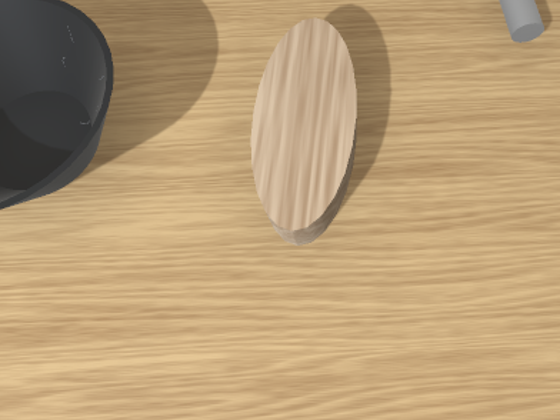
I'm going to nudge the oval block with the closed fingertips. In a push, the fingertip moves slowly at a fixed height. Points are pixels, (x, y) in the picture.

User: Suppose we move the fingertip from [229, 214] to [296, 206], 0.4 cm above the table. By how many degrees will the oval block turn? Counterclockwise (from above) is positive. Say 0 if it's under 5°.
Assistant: 24
